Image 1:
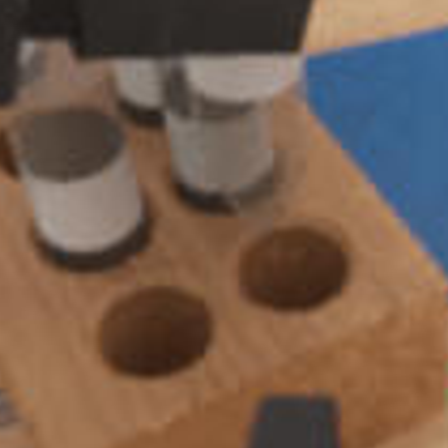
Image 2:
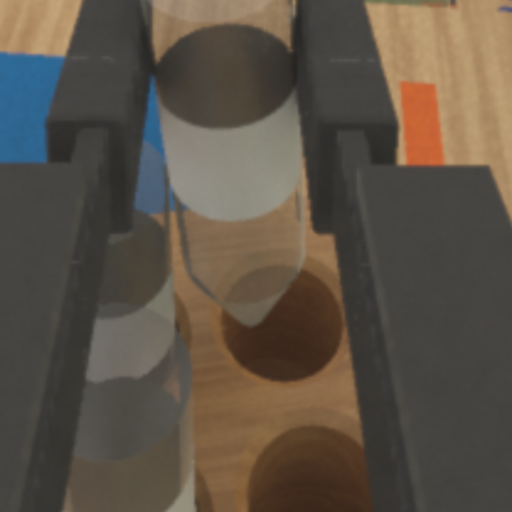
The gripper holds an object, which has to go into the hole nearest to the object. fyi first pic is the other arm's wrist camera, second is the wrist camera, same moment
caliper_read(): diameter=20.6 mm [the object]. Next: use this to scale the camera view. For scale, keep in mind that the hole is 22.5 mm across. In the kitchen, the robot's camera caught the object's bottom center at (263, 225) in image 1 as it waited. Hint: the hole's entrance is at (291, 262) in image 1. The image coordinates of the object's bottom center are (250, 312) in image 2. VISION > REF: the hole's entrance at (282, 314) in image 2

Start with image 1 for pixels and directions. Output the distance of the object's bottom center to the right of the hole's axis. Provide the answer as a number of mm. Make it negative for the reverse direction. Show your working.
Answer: Bottom at (263, 225), hole at (291, 262)
Gap along the axis ≈ 6.4 mm
Pushed straight in, it lands at (266, 246)
Its miss has a component of 23.4 px to the left
Scale that way ≈ 5.0 px/mm
Offset = 23.4 / 5.0 = 4.7 mm
So: -4.7
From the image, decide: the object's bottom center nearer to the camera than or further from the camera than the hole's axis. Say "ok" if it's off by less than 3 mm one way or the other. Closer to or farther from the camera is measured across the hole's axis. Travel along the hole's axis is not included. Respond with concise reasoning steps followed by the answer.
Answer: Image 1: bottom at (263, 225), hole at (291, 262)
Image 2: bottom at (250, 312), hole at (282, 314)
Let g be the gap along the axis, d the offset away from image 1's camera, and s the offset to the right in image 1
s ≈ -4.7 mm
In image 1 it looks 7.9 mm out along the axis: 0.64 g + 0.77 d + 0.01 s = 7.9
In image 2 it looks -5.5 mm across the axis (right is positive): -0.99 d + 0.14 s = -5.5
Solving: g = 6.5 mm, d = 4.9 mm
So: further
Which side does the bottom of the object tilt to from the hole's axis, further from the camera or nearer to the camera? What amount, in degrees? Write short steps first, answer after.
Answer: If it were straight, the object would be seen about 42° from end-on
It's seen about 47° from end-on
Its top leans 47 - 42 = 5° further from the camera, so its bottom points nearer to the camera
So: nearer, 5°
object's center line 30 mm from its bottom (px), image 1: (249, 105)
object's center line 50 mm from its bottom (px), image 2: (229, 114)
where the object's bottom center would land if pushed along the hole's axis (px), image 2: (249, 332)
